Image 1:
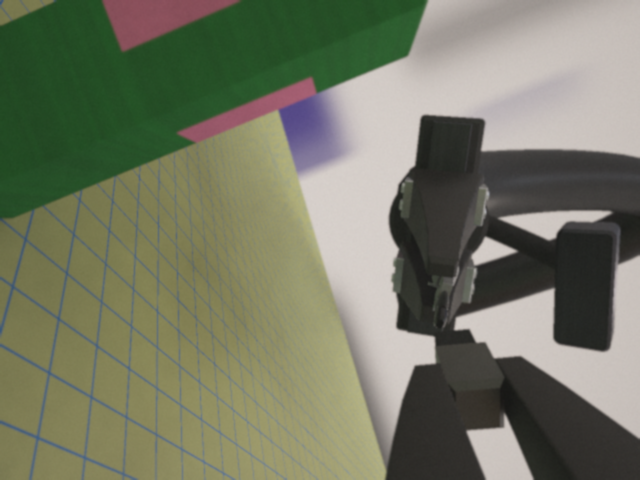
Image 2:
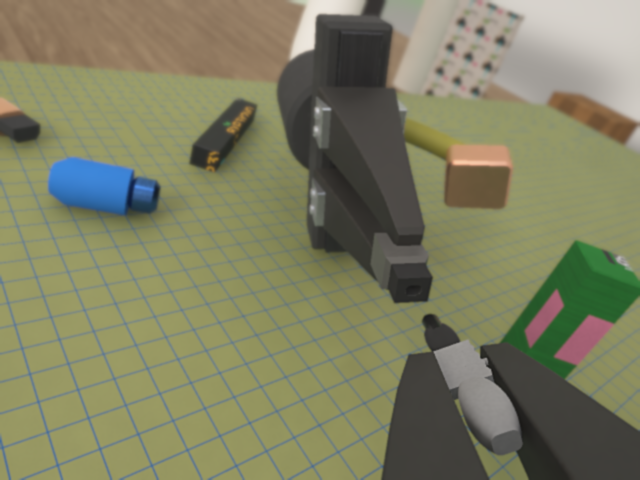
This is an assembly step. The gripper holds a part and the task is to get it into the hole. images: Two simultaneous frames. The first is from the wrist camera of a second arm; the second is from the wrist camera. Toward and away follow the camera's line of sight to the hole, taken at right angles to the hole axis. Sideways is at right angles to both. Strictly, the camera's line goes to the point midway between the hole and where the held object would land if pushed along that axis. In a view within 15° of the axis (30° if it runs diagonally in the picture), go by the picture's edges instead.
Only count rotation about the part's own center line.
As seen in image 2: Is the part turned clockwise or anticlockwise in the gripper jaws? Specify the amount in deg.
11 deg anticlockwise
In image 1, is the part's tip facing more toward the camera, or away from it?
toward
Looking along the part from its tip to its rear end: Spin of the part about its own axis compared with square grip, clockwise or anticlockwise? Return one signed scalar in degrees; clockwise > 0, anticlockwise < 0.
11
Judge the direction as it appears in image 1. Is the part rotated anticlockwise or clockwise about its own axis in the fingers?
clockwise
